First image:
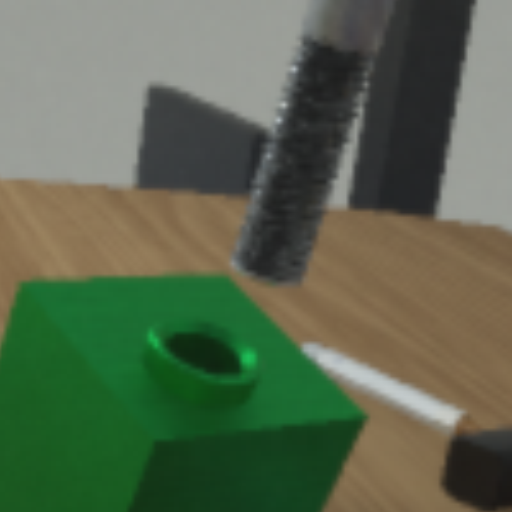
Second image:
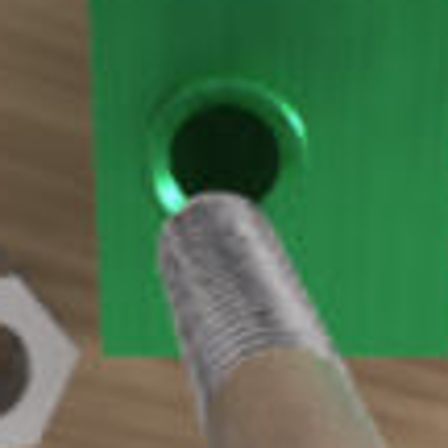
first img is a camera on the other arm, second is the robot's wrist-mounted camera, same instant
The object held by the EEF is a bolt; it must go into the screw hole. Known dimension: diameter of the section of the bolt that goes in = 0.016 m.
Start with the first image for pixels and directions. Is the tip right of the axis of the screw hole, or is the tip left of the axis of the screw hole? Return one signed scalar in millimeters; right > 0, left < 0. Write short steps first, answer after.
Tip at (266, 272), screw hole at (208, 347)
Gap along the axis ≈ 19.4 mm
Pushed straight in, it lands at (233, 349)
Its miss has a component of 24.6 px right
Scale that way ≈ 4.8 px/mm
Offset = 24.6 / 4.8 = 5.1 mm
Final answer: +5.1
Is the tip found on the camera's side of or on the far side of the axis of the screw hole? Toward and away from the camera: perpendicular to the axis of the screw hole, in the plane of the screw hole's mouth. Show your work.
The first image: tip at (266, 272), screw hole at (208, 347)
The second image: tip at (214, 246), screw hole at (224, 164)
Let g be the gap along the axis, d the offset away from the first image's camera, and s the offset to the right in the first image
s ≈ 5.1 mm
In the first image it looks 18.6 mm out along the axis: 0.88 g + 0.48 d = 18.6
In the second image it looks -1.6 mm across the axis (right is positive): 0.68 d - 0.74 s = -1.6
Solving: g = 19.4 mm, d = 3.2 mm
Final answer: far side
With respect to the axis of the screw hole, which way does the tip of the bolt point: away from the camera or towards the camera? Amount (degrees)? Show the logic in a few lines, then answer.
If it were straight, the bolt would be seen about 65° from end-on
It's seen about 71° from end-on
Its rear end leans 71 - 65 = 6° away from the camera, so its tip points towards the camera
Final answer: towards, 6°
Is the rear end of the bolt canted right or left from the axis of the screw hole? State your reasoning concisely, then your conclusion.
Tip at (266, 272)
50 mm back along its center line: (339, 40)
If it were straight, that would be at (359, 53)
The difference has a component of 23.8 px left
At about 5.28 px/mm, that's 23.8 / 5.28 = 4.5 mm
Its rear end leans asin(4.5 / 50) = 5° that way, so its tip points right
Final answer: left
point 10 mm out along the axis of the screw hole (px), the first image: (224, 307)
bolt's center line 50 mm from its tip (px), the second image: (281, 416)
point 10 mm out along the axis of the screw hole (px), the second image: (225, 184)
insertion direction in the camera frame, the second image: [0.00, -0.41, 0.91]
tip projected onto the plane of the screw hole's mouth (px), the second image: (214, 202)
